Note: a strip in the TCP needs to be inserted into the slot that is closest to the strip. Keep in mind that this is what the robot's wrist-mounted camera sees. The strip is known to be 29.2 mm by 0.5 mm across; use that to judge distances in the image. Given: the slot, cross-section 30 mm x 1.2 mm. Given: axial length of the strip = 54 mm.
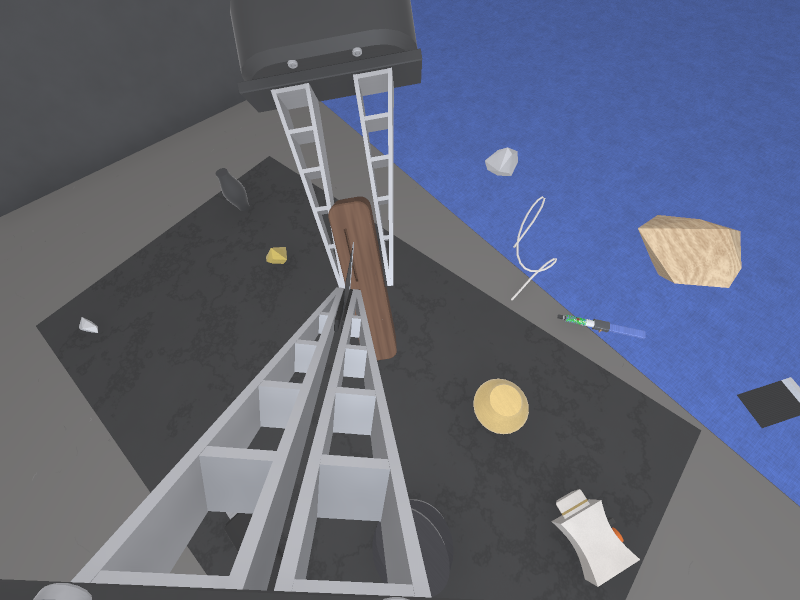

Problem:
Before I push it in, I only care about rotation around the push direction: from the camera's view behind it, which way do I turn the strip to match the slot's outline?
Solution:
Counterclockwise

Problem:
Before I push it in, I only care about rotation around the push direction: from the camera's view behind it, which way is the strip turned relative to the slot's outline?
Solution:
Clockwise

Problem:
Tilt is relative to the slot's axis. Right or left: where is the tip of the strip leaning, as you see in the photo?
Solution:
left

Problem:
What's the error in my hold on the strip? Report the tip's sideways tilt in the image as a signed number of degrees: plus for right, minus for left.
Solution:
-2.1°

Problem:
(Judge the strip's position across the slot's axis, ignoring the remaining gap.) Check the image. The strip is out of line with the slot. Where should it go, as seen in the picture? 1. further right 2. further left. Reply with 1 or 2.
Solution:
2

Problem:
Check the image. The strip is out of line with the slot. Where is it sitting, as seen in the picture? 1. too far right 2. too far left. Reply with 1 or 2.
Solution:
1

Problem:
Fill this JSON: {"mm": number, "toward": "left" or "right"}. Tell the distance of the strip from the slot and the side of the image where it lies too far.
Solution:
{"mm": 2.1, "toward": "right"}

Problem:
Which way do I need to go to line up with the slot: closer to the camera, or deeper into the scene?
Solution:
Closer to the camera.

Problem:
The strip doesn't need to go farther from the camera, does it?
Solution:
No, it doesn't.
